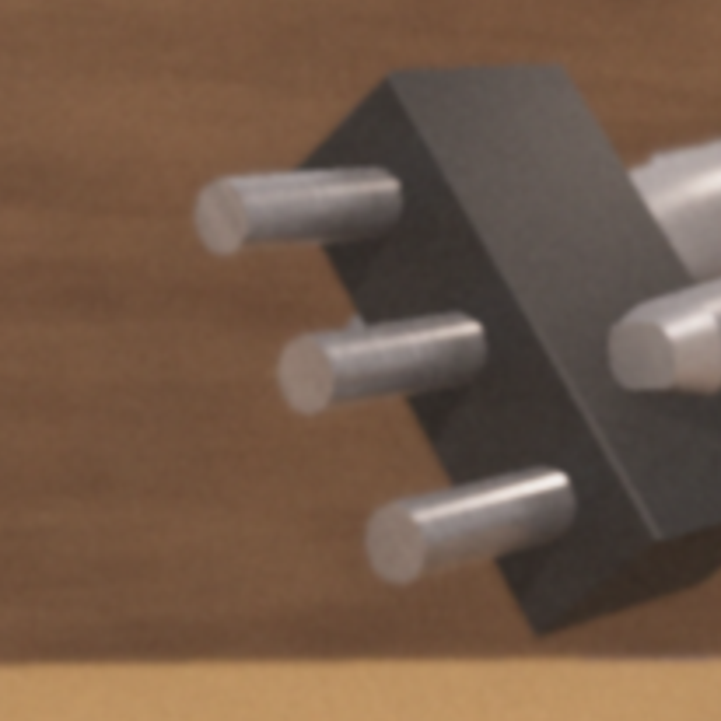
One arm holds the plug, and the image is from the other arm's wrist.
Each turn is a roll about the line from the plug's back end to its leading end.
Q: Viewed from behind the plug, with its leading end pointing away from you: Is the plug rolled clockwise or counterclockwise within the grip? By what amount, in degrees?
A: 32 deg clockwise
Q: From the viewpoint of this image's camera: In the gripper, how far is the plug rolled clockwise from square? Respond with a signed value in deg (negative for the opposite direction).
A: -32
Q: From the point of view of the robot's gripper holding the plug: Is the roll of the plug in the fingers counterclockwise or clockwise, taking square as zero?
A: clockwise
